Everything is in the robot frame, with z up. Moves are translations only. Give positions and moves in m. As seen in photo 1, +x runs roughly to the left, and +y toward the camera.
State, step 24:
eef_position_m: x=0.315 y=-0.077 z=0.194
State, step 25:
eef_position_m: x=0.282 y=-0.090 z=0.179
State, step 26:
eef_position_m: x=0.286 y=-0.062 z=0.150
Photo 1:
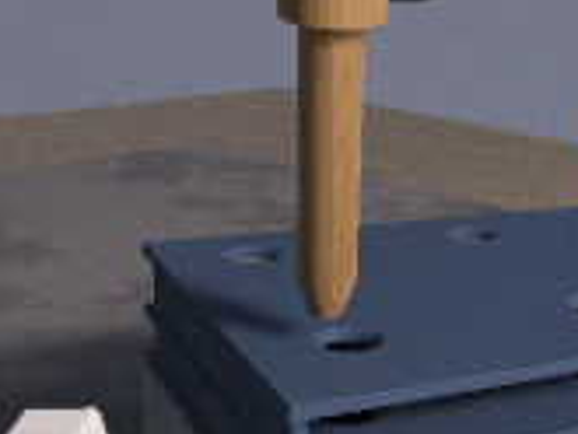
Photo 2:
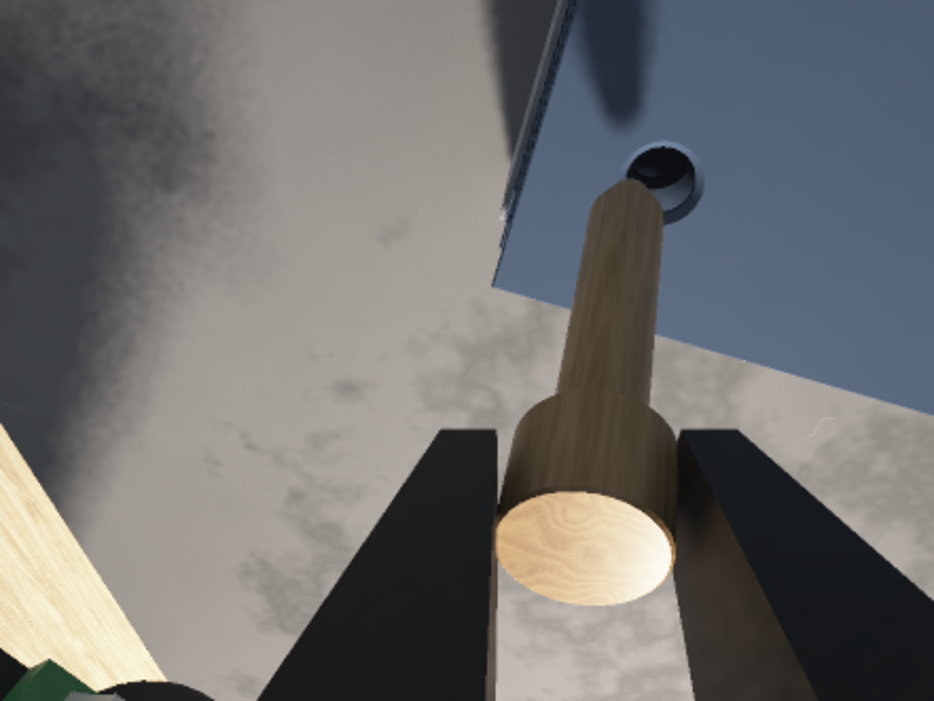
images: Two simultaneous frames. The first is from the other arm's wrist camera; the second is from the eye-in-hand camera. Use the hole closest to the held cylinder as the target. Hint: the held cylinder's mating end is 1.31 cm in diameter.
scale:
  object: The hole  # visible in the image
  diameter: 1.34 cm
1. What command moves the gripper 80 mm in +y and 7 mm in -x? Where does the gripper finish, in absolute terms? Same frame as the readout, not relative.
x=0.279 y=0.018 z=0.150

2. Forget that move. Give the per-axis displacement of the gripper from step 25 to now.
x=0.004 y=0.028 z=-0.029
